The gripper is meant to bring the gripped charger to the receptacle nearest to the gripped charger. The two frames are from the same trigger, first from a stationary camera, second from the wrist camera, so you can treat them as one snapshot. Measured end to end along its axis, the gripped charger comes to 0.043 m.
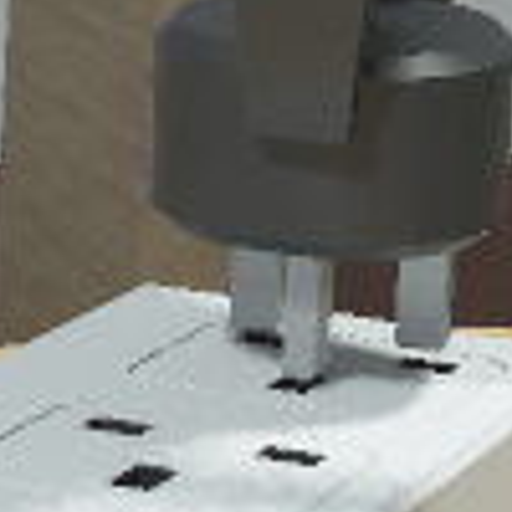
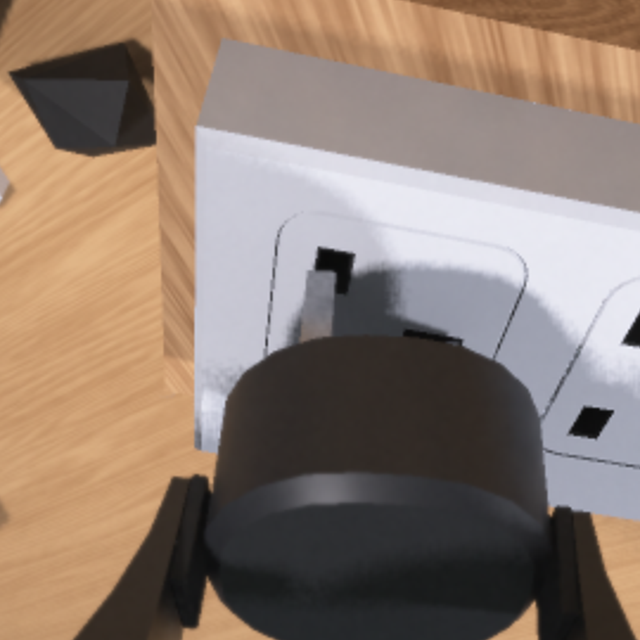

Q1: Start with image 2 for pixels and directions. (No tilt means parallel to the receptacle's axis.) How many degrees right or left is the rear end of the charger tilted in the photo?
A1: 2° right.

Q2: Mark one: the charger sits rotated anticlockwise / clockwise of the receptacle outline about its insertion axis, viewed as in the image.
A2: anticlockwise
